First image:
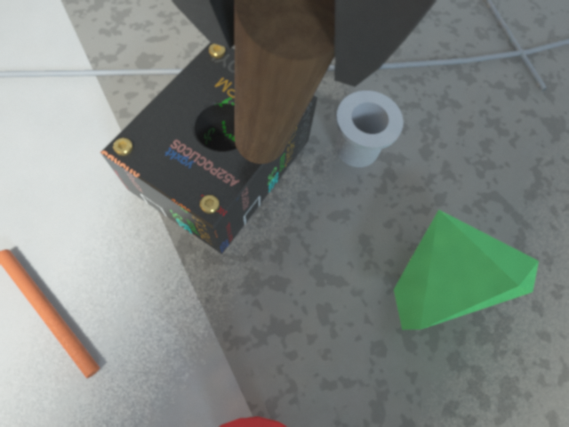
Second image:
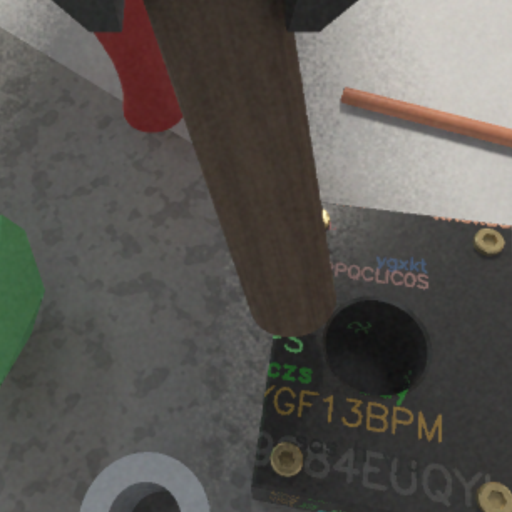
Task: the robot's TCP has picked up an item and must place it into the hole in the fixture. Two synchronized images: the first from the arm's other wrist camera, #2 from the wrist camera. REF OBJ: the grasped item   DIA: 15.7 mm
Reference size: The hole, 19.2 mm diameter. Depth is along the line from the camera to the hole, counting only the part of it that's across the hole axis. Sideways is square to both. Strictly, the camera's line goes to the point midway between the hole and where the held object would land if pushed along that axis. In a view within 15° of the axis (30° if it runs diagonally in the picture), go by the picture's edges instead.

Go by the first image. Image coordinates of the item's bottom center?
[260, 138]
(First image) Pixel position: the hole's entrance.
[222, 125]
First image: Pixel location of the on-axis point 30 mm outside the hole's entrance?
[213, 62]
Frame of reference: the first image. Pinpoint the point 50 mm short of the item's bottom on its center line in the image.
[278, 69]
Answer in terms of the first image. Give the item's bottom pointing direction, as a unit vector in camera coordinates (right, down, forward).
[-0.13, 0.07, 0.99]
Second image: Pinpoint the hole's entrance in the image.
[376, 345]
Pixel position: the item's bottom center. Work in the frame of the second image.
[292, 300]
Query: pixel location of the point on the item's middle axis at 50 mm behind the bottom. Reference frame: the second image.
[232, 62]
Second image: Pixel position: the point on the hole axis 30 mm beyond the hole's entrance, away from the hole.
[413, 283]
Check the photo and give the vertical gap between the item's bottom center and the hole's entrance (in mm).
11.0 mm
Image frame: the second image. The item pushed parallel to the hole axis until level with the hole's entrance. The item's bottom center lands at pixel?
[288, 321]
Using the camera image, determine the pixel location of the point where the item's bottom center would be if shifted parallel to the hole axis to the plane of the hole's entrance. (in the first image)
[260, 156]
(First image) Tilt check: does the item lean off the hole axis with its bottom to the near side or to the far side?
far side
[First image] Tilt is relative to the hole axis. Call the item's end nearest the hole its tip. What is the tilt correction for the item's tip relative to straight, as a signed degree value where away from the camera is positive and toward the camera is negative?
-18°
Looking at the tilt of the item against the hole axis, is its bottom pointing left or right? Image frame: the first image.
left
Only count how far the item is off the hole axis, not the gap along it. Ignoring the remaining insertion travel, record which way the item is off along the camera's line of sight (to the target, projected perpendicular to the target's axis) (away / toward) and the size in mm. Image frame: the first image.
Toward, 12.6 mm
